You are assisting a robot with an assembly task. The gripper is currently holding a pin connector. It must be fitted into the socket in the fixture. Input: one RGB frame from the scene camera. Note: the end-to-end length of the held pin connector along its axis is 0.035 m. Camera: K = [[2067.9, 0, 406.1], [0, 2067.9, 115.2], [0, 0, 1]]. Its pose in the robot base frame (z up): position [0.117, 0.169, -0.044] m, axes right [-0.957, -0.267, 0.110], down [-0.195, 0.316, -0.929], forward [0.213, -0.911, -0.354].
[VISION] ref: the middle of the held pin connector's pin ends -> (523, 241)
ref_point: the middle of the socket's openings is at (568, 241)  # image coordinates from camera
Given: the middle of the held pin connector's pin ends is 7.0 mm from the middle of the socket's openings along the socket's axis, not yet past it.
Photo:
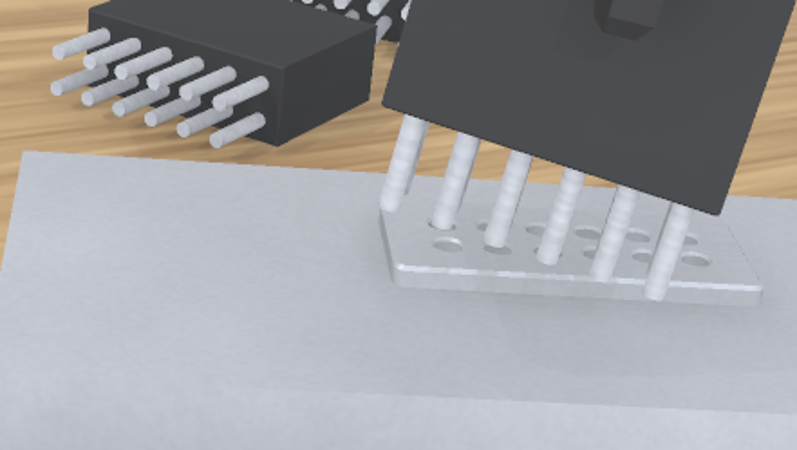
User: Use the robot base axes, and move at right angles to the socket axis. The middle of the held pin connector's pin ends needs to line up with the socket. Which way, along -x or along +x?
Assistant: -x
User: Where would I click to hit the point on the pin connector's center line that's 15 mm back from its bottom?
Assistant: (571, 94)
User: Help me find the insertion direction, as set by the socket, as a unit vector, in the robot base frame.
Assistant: [0.00, 0.00, -1.00]
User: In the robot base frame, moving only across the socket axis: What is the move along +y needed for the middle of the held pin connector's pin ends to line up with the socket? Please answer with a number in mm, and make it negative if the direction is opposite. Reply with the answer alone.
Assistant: -18.2
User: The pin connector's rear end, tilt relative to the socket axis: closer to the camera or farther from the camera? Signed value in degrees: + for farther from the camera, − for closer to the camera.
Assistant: 3
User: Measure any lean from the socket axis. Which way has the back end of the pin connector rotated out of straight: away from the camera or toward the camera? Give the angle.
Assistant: Away from the camera, 3°
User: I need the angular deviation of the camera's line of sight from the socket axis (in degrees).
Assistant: 66
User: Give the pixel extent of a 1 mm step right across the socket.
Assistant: 9.9
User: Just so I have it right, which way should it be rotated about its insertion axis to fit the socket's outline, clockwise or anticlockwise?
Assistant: Anticlockwise
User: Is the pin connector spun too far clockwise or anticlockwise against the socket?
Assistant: clockwise
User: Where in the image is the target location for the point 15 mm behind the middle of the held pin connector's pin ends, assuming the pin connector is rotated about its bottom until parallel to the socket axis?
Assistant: (545, 90)
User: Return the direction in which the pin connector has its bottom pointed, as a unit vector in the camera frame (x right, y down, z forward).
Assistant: [-0.27, 0.91, 0.31]
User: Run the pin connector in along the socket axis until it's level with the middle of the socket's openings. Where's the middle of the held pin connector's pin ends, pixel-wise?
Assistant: (513, 309)
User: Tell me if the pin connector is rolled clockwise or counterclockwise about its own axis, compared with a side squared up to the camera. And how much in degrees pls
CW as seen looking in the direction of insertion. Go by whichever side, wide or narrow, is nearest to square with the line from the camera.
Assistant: 1° clockwise
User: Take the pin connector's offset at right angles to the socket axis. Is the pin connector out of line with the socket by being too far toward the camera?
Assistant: Yes
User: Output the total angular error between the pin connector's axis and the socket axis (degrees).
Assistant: 10
